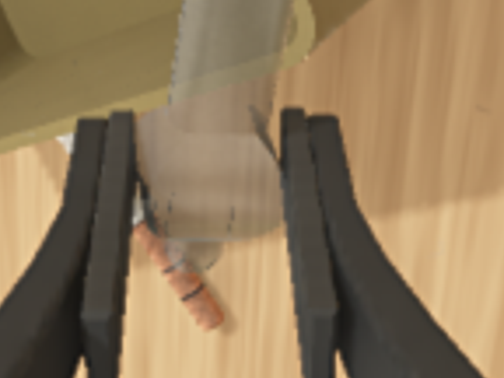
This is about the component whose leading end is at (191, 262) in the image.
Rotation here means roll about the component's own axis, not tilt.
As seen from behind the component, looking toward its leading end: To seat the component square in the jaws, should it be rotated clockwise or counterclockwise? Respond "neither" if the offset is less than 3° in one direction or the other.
clockwise
